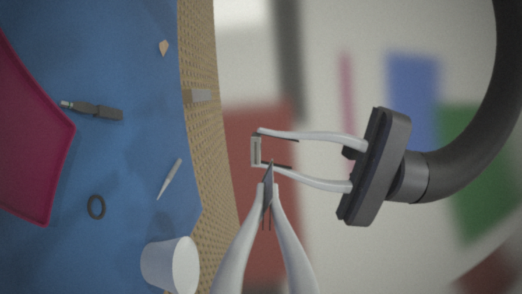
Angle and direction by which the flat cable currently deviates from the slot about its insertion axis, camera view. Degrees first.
23° clockwise
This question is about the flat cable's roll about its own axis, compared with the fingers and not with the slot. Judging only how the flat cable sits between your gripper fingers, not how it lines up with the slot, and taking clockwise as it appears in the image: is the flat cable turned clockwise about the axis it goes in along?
Yes
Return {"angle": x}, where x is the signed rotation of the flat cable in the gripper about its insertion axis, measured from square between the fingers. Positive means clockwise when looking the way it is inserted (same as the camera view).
{"angle": 23}
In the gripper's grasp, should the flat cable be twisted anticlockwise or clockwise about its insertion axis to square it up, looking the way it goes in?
Anticlockwise
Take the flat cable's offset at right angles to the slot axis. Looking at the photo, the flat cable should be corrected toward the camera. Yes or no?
Yes
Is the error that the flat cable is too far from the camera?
Yes
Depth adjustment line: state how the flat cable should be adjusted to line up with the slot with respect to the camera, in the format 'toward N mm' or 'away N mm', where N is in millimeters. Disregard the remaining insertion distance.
toward 4.3 mm
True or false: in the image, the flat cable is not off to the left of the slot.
True
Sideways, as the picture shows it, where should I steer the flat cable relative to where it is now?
Further left
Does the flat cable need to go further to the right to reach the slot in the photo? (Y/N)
N
